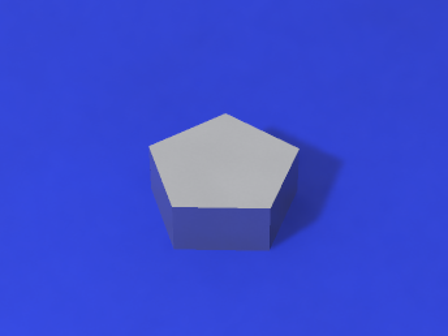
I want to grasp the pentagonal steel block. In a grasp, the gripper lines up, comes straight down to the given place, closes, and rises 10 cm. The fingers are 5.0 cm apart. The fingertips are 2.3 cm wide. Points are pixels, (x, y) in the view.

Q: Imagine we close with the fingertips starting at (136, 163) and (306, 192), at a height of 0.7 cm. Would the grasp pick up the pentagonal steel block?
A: Yes.
